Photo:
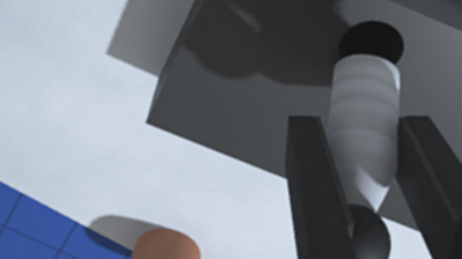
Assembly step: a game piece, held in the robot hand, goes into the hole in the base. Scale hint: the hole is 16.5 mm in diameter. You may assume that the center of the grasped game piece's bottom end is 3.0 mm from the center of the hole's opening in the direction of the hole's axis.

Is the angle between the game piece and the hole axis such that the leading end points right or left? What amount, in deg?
Right, 13 degrees
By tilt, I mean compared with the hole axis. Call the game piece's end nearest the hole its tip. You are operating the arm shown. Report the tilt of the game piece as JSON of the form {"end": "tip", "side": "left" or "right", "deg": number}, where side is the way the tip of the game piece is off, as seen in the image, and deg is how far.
{"end": "tip", "side": "right", "deg": 13}
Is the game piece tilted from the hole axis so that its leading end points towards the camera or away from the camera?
Towards
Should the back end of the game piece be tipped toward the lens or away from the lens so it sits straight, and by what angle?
Toward the lens, 18°
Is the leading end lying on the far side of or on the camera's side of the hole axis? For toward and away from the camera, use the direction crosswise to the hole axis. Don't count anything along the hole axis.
Far side
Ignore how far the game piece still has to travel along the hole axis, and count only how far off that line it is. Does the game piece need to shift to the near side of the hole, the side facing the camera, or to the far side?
near
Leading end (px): (366, 72)
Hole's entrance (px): (371, 47)
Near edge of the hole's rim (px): (365, 21)
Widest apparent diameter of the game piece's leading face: 61 px
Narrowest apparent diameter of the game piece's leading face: 34 px
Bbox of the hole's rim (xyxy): [338, 20, 403, 74]
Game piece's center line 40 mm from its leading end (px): (356, 224)
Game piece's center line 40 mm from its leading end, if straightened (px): (391, 187)
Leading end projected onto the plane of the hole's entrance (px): (364, 65)
